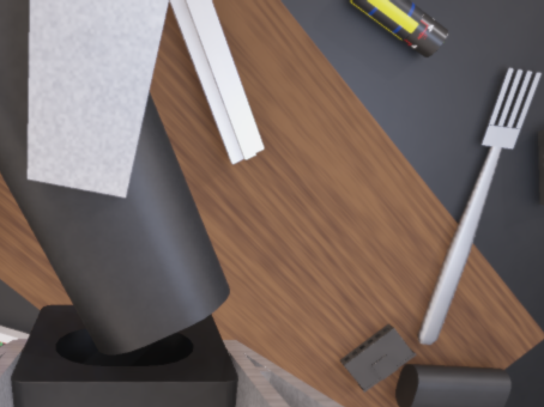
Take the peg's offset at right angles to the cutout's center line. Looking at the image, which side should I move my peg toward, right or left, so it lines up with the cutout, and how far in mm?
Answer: Left, 8 mm

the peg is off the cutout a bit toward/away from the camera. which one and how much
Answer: toward, 5 mm

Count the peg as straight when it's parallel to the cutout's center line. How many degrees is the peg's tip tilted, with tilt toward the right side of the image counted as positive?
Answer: 26°
